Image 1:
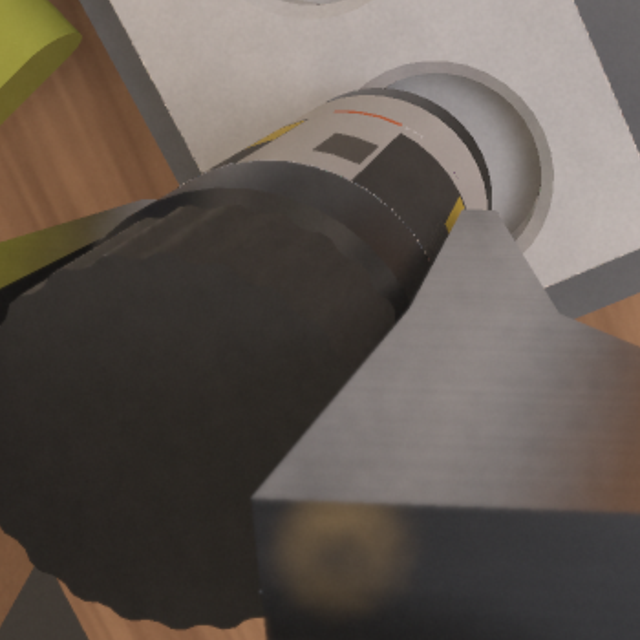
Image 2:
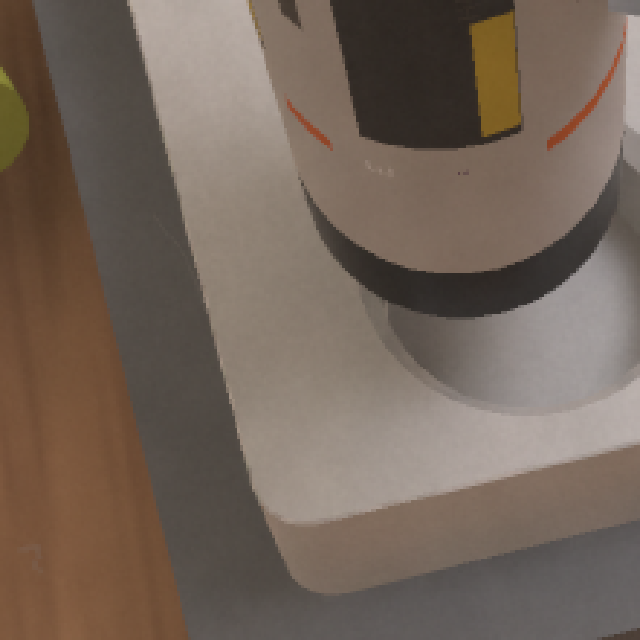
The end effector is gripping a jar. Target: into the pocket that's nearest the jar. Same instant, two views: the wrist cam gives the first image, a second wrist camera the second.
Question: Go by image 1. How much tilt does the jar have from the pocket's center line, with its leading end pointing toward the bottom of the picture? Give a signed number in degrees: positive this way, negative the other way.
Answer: -2

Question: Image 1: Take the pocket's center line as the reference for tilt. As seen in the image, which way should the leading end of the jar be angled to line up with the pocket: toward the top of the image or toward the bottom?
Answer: bottom

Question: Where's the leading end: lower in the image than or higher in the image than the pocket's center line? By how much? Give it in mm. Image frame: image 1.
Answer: 0 mm

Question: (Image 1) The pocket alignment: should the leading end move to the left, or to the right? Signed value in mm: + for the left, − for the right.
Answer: -6

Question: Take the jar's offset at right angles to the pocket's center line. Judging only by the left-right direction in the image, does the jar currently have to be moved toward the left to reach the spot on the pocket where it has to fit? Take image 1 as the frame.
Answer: No

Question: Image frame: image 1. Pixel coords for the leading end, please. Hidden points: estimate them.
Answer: (387,191)

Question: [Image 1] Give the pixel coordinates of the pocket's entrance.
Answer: (437,177)

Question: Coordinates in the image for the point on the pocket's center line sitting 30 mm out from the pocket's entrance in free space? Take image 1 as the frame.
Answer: (402,228)

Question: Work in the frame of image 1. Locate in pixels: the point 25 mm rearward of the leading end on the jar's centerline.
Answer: (343,245)

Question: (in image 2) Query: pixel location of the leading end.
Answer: (464,179)

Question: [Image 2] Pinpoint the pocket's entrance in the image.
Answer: (527,252)

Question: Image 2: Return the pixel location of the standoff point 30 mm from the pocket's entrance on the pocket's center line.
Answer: (516,15)

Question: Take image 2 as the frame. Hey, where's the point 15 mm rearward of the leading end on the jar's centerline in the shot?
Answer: (449,61)

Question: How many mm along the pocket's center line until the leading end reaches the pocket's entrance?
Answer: 10 mm

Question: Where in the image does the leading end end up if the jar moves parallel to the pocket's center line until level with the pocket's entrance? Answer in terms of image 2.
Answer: (471,245)

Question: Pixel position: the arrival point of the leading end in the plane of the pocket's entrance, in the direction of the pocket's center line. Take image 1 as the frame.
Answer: (400,178)
